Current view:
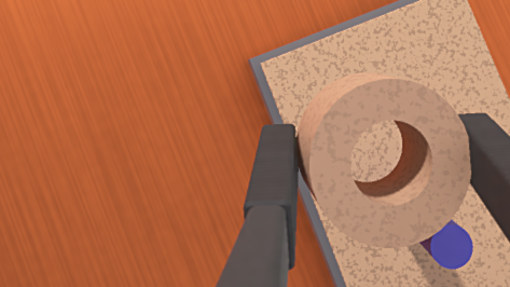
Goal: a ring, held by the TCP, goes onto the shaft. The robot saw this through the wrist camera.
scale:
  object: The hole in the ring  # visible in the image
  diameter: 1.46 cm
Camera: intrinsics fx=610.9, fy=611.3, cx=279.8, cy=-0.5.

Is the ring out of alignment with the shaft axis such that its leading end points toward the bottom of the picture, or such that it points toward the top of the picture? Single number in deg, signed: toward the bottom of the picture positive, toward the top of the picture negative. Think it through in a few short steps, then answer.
Leading end at (366, 145)
10 mm back along its center line: (380, 154)
If it were straight, that would be at (375, 151)
The difference has a component of 3.4 px toward the bottom of the picture
At about 5.57 px/mm, that's 3.4 / 5.57 = 0.6 mm
Its back end leans asin(0.6 / 10) = 3° that way, so its leading end points toward the top of the picture
Answer: -3
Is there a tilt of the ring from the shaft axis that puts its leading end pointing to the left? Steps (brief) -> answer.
Leading end at (366, 145)
10 mm back along its center line: (380, 154)
If it were straight, that would be at (375, 151)
The difference has a component of 4.9 px to the right
At about 5.42 px/mm, that's 4.9 / 5.42 = 0.9 mm
Its back end leans asin(0.9 / 10) = 5° that way, so its leading end points to the left
Answer: Yes
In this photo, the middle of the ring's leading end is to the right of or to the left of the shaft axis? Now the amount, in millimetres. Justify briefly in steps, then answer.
Leading end at (366, 145), shaft at (451, 246)
Gap along the axis ≈ 7.2 mm
Pushed straight on, it lands at (361, 140)
Its miss has a component of 88.1 px to the left
Scale that way ≈ 4.74 px/mm
Offset = 88.1 / 4.74 = 18.6 mm
Answer: 18.6 mm left
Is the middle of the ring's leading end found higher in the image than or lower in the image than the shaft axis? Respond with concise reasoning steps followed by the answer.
Leading end at (366, 145), shaft at (451, 246)
Gap along the axis ≈ 7.2 mm
Pushed straight on, it lands at (361, 140)
Its miss has a component of 106.4 px toward the top of the picture
Scale that way ≈ 4.91 px/mm
Offset = 106.4 / 4.91 = 21.7 mm
Answer: Higher
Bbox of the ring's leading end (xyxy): [295, 72, 436, 218]
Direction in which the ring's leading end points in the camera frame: [-0.11, 0.06, 0.99]
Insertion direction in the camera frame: [-0.02, 0.12, 0.99]
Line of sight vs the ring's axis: 18°
